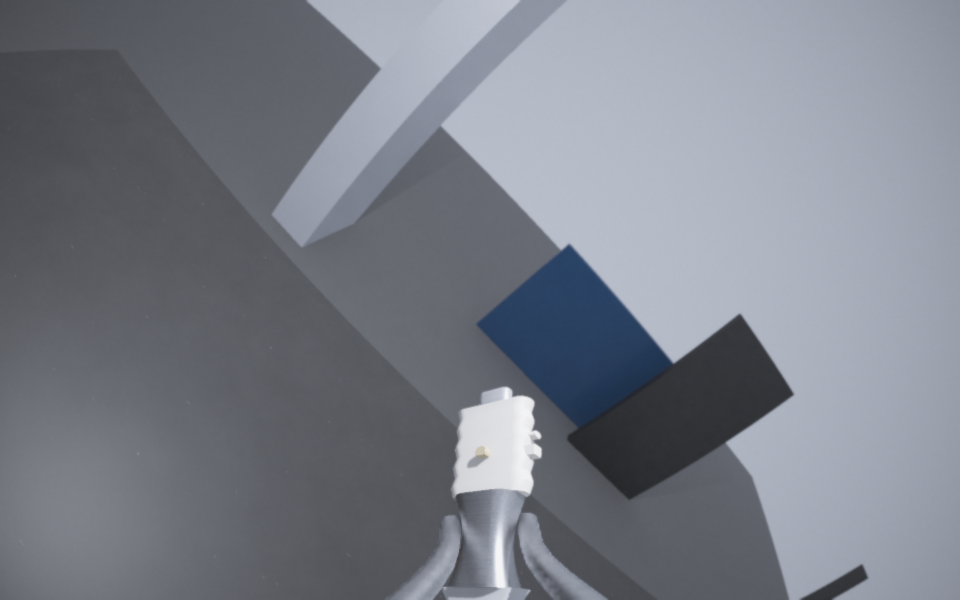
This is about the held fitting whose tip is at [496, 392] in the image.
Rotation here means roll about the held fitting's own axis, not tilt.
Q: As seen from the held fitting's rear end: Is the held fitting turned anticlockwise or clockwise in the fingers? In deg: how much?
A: Anticlockwise, 31°
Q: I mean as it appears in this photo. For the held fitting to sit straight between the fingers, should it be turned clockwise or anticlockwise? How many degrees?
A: Clockwise, 31°
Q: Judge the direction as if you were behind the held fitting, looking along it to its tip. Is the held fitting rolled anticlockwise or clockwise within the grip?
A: Anticlockwise
